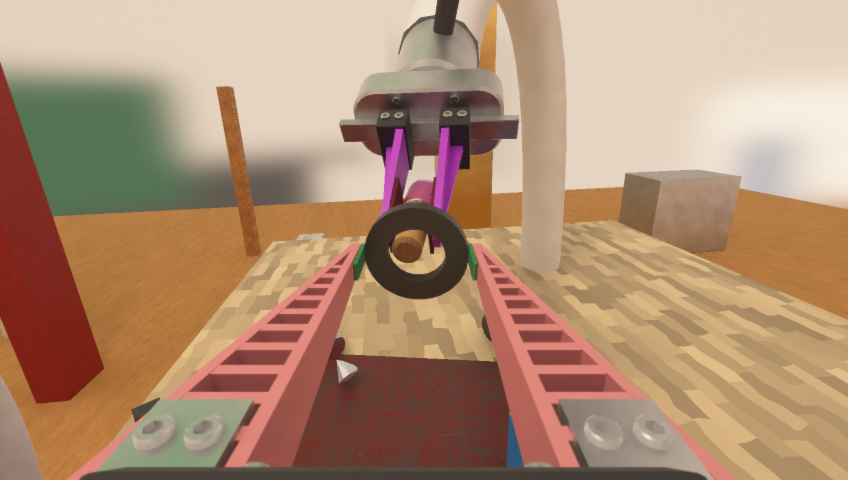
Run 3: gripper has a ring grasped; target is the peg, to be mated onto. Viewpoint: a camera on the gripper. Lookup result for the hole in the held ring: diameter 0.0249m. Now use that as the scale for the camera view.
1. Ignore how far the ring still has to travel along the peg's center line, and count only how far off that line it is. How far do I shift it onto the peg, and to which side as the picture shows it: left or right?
4.4 mm to the left
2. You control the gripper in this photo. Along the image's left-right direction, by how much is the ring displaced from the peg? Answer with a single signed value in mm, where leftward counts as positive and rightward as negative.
-4.4 mm
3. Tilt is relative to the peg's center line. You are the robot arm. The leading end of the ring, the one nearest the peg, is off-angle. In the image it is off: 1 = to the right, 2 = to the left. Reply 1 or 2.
2
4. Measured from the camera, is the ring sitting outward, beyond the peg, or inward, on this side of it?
Inward
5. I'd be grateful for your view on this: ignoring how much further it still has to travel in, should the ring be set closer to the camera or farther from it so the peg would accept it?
farther
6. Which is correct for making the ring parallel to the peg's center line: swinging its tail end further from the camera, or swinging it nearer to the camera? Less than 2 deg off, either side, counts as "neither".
neither
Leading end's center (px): [417, 249]
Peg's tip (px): [406, 252]
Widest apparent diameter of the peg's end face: 22 px
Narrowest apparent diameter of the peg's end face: 19 px
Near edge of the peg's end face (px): [408, 243]
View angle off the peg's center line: 31 deg
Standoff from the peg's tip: 1.0 mm
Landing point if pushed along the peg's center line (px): [417, 248]
